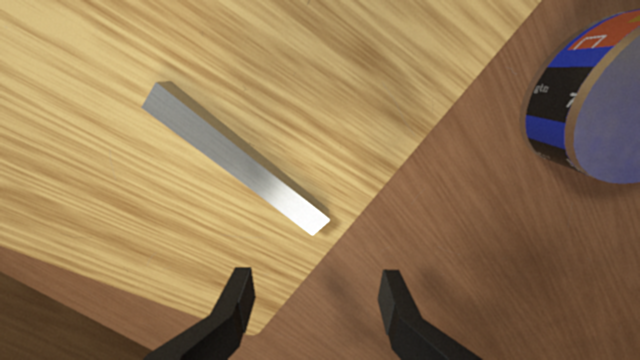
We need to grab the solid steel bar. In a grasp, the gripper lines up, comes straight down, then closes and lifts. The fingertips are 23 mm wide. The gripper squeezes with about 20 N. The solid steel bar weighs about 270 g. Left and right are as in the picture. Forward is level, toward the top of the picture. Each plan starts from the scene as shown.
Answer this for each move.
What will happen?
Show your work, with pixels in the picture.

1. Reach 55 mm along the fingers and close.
Open fingertips: (273, 221) and (362, 223)
Their height above the table: 7 mm
Way in: clear.
The fingers overlap it by 7 mm from their tips.
They meet a corner or a slope.
That's too steep for friction to hold.
Answer: It slips out as the fingers close.

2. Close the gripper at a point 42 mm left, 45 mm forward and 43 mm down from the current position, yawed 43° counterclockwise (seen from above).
Open fingertips: (217, 206) and (288, 139)
Their height above the table: 19 mm
Way in: clear.
Between the pads: nothing. They close 4 mm short of it.
Answer: The fingers miss it, and close on air.

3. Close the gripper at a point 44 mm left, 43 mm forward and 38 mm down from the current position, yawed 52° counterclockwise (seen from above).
Open fingertips: (218, 217) and (276, 139)
Their height above the table: 24 mm
Way in: clear.
Between the pads: nothing. They close 10 mm short of it.
Answer: The fingers miss it, and close on air.

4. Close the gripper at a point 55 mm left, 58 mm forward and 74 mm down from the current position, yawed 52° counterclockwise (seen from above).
Open fingertips: (219, 174) and (267, 103)
Their height above the table: -12 mm
Way in: a finger hits the table at (278, 117).
Answer: A finger hits the table on the way in.

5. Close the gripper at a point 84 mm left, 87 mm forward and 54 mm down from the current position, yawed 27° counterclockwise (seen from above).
Open fingertips: (131, 127) and (221, 74)
Their height above the table: 8 mm
Way in: clear.
The fingers overlap it by 6 mm from their tips.
Width at the pads: 25 mm
Once gripped, the pads press on it head-on.
Weight: about 270 g
Center of mass: (249, 165), 57 mm horizontally from the middle of where it's gripped
The pads can hold that.
Answer: It's held firmly, and lifts cleanly.

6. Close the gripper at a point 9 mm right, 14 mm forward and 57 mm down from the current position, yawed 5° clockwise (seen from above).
Open fingertips: (283, 201) and (375, 209)
Their height above the table: 5 mm
Way in: a finger hits the solid steel bar at (282, 193).
Answer: A finger hits the solid steel bar on the way in.
